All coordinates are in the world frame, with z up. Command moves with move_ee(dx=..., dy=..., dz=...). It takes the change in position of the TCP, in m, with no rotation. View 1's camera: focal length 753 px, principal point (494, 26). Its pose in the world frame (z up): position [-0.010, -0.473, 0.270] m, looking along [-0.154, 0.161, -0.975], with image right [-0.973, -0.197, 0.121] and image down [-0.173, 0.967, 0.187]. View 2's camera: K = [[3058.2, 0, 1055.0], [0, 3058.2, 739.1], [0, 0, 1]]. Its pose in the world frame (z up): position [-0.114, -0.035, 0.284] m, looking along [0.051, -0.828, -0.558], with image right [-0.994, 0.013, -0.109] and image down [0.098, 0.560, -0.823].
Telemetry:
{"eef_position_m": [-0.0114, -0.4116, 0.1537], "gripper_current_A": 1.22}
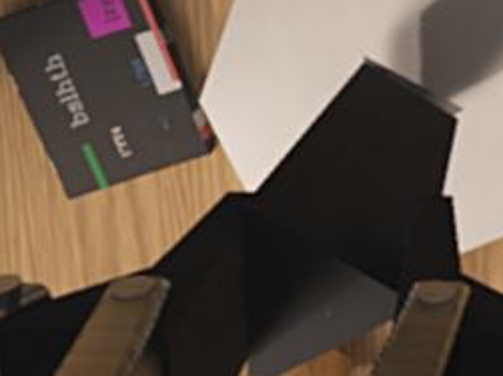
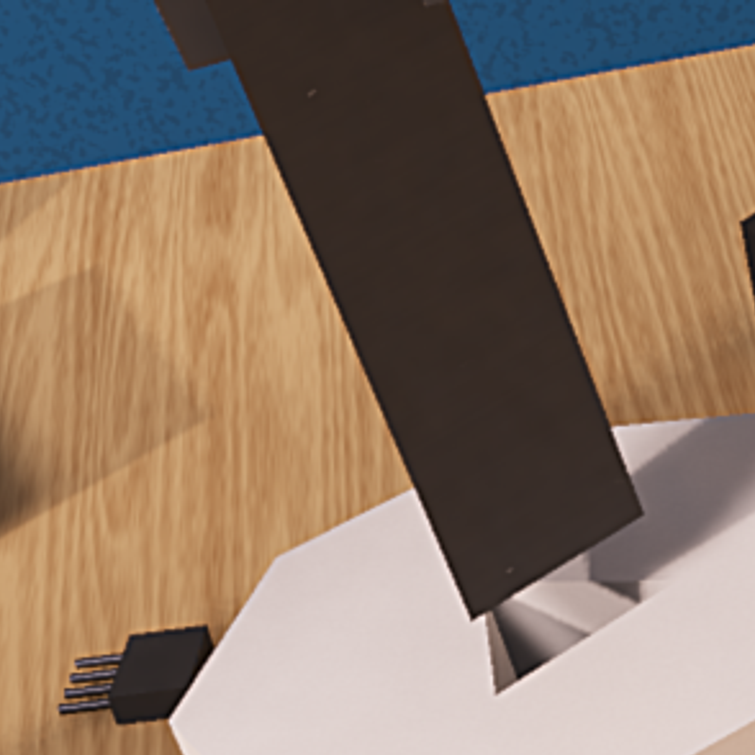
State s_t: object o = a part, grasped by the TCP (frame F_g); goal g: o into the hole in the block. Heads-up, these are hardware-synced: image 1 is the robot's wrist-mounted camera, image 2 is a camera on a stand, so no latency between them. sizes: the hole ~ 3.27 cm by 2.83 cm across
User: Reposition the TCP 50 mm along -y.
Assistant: move_ee(dx=0.0000, dy=-0.0500, dz=0.0000)

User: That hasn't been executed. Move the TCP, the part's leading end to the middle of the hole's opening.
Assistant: move_ee(dx=-0.0013, dy=0.0013, dz=-0.0107)
